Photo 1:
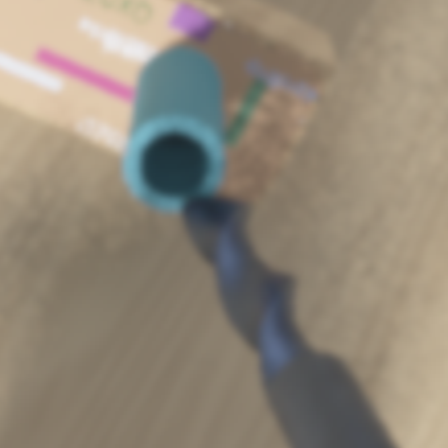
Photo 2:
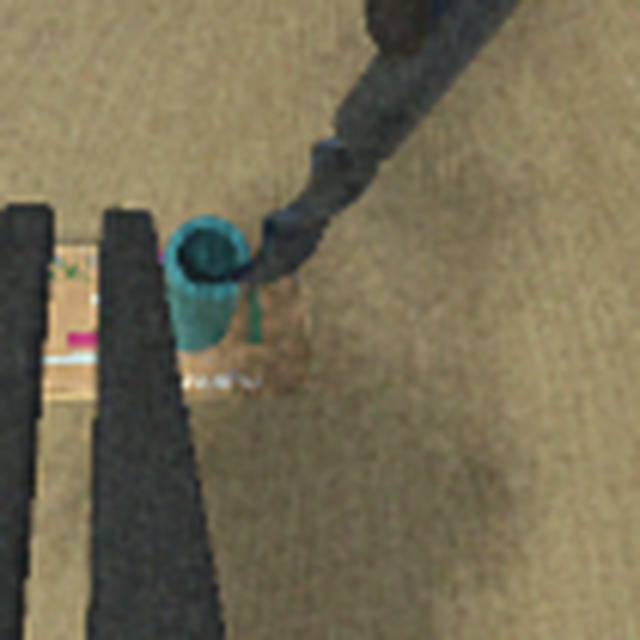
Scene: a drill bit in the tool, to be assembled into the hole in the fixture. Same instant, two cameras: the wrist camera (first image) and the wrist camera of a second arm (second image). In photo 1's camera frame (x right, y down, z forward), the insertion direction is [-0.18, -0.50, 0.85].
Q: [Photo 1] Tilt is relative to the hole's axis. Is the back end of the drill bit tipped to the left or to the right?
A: right

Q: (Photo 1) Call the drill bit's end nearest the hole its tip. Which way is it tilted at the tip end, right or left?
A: left

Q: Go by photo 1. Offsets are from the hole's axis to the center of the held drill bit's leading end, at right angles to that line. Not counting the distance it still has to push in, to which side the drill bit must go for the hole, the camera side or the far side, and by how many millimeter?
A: To the camera side, 8 mm.

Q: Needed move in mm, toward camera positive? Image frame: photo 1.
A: 8 mm
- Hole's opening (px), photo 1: (174, 164)
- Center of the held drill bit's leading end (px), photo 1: (214, 209)
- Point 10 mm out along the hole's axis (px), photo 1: (173, 184)
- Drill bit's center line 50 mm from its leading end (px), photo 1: (281, 334)
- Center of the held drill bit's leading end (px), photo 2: (256, 274)
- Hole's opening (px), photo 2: (207, 257)
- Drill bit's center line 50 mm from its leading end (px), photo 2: (334, 172)
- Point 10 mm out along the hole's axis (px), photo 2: (211, 242)
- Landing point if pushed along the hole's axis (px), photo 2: (255, 276)
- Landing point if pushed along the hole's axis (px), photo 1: (214, 206)
